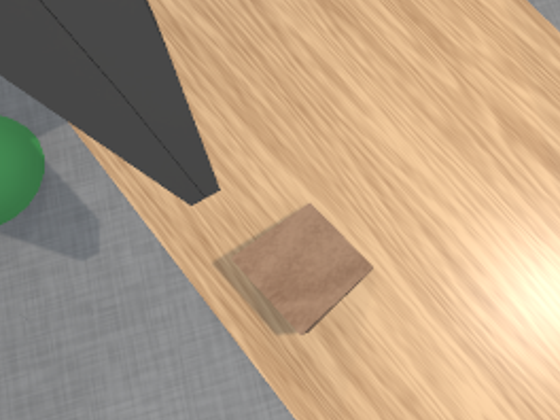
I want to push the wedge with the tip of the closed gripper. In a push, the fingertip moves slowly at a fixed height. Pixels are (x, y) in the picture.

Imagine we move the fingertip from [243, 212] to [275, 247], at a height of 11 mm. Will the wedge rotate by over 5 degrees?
No
